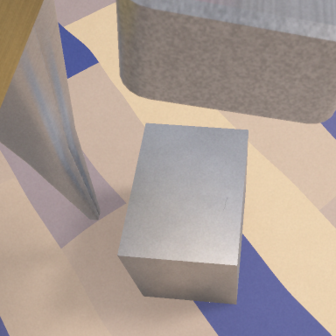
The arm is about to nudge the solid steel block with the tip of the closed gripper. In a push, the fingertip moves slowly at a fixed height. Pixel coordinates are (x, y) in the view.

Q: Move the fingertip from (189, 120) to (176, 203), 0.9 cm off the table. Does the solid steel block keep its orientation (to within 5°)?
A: No.

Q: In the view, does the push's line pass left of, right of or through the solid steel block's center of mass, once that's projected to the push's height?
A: Left of it

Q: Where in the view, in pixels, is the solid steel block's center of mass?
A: (193, 217)

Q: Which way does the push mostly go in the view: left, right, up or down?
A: down
